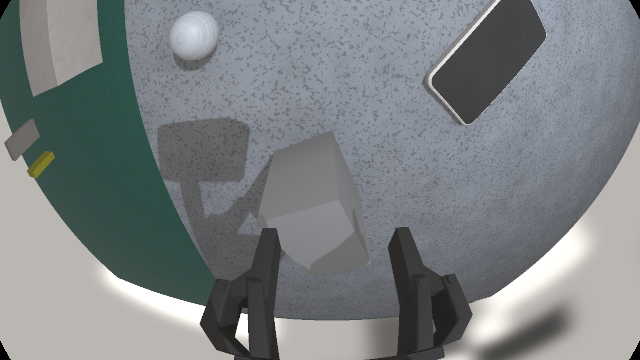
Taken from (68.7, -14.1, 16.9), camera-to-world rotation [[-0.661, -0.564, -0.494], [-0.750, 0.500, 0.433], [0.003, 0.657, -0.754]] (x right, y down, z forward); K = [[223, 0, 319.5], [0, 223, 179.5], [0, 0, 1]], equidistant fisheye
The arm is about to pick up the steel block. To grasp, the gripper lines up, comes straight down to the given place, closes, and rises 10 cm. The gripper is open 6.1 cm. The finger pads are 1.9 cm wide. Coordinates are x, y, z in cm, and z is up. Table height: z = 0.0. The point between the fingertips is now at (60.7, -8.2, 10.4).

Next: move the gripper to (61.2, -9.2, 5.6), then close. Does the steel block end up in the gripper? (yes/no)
no

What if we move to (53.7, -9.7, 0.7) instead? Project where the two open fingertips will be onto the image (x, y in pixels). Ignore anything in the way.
(355, 180) and (412, 180)

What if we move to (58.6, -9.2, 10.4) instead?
(318, 248) and (420, 244)
